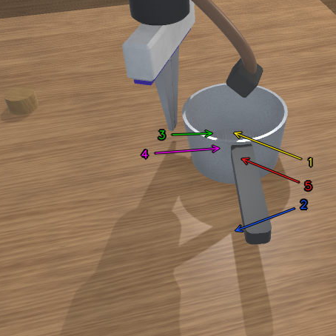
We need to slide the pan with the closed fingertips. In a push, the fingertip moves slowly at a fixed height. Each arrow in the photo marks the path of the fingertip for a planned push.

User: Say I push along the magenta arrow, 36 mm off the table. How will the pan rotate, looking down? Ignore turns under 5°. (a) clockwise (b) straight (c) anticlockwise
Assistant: c

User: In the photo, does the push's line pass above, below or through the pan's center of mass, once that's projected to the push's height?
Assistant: Below it

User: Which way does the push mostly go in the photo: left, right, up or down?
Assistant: right

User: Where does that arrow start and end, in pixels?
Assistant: From (155, 153) to (218, 148)
